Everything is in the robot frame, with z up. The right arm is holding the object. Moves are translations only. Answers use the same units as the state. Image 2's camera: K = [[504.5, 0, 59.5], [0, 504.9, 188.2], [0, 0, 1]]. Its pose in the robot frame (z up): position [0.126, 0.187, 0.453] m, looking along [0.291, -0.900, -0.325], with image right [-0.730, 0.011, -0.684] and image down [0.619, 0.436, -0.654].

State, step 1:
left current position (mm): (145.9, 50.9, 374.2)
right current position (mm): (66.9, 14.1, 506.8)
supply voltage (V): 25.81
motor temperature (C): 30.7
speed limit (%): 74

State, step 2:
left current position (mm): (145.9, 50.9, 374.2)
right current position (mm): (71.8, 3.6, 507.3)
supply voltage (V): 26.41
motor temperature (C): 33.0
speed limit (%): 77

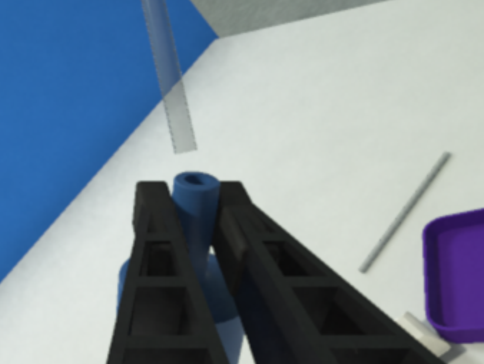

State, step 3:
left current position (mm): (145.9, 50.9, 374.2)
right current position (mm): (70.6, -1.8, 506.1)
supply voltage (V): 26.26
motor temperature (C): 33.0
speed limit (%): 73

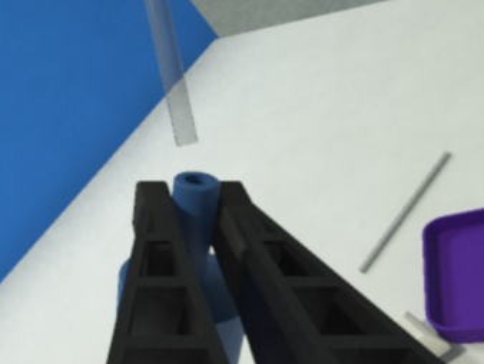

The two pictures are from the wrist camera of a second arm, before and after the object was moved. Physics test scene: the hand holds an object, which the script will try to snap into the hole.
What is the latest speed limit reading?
73%

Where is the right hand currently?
(70.6, -1.8, 506.1)
